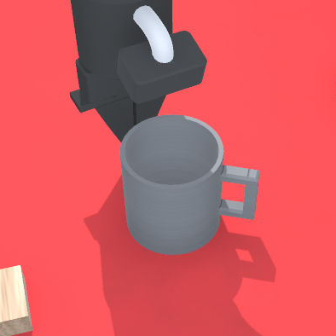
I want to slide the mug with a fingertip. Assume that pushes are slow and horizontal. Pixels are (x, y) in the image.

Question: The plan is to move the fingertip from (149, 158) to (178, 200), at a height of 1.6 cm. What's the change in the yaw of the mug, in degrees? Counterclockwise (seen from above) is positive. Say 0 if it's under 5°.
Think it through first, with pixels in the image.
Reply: In the image, it goes mostly down.
The center of mass is at (180, 191). Projected to the push's height, it's at (180, 205).
The push's line passes through the center of mass.
Pushing down, through the center of mass, slides it with almost no turn.
Answer: 0
